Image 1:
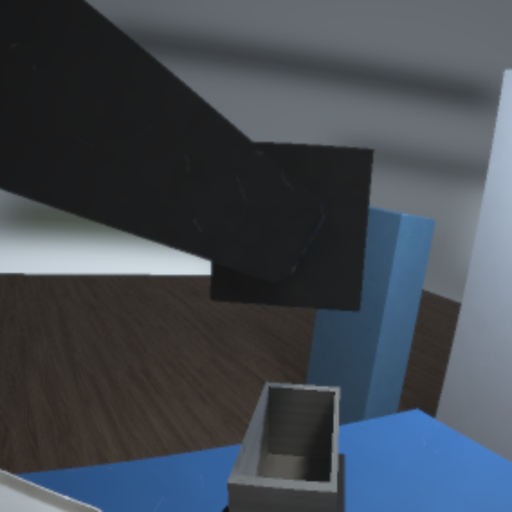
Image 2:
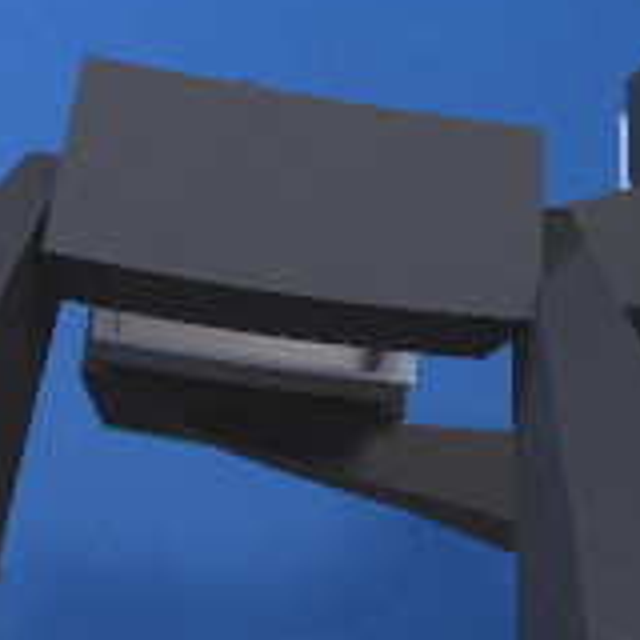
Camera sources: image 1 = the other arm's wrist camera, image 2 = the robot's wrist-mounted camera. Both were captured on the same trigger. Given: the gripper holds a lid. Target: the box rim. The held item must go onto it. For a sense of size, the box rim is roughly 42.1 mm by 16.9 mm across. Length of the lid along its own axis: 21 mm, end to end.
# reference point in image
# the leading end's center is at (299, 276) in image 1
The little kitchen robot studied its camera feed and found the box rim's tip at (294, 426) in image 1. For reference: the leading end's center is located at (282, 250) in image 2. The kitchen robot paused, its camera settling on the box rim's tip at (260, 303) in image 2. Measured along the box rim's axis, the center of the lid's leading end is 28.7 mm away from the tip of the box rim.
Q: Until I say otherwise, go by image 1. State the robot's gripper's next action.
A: It's lined up and straight, so slide it straight on.
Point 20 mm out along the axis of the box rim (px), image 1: (298, 325)
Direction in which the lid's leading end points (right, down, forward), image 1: [-0.08, 0.97, 0.23]
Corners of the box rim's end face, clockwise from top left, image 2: (111, 217), (422, 264), (415, 383), (91, 337)
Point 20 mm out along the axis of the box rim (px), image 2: (275, 268)
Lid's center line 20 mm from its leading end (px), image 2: (304, 195)
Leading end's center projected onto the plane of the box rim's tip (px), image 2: (260, 305)
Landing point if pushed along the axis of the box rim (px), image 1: (292, 426)
